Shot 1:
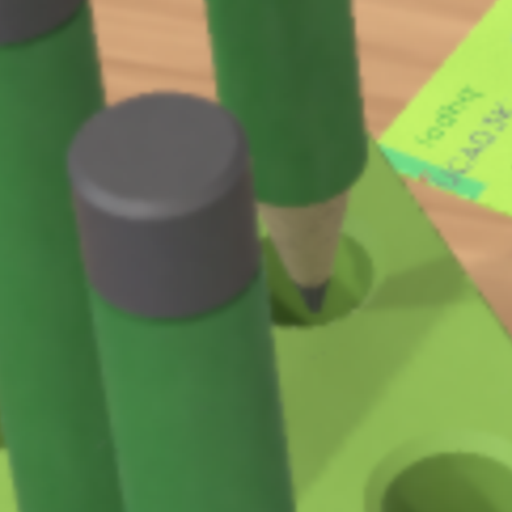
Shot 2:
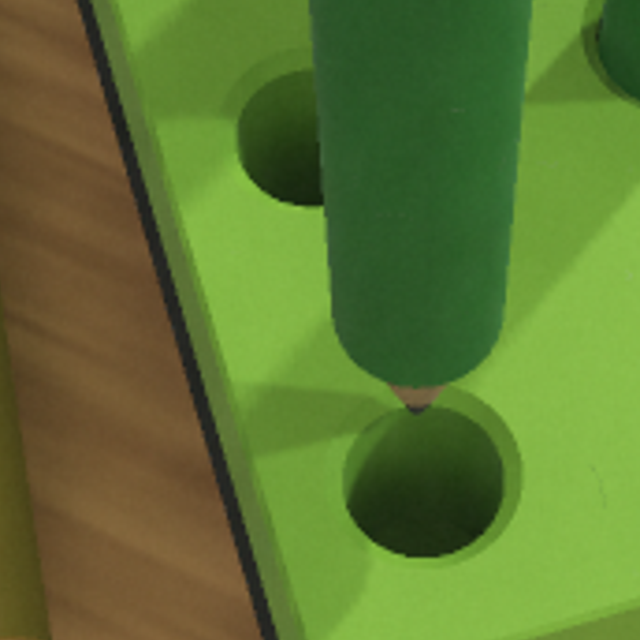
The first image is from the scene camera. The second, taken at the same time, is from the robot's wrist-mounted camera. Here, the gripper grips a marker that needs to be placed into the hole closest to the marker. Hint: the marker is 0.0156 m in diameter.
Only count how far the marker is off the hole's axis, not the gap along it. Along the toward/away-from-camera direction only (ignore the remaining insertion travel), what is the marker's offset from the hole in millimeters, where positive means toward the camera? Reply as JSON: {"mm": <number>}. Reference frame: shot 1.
{"mm": 7}

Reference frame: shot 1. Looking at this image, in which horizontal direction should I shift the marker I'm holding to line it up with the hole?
To the left.
